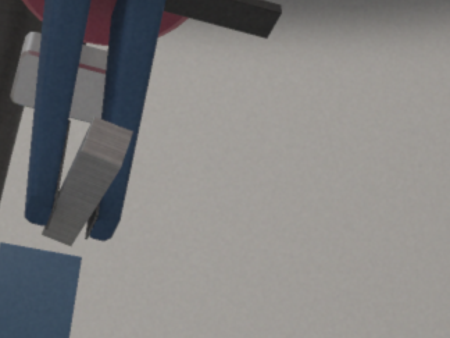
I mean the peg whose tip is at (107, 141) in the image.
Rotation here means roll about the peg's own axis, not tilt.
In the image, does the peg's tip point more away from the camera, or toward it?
toward
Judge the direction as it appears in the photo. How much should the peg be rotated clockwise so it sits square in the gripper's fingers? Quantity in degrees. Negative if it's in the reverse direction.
-8
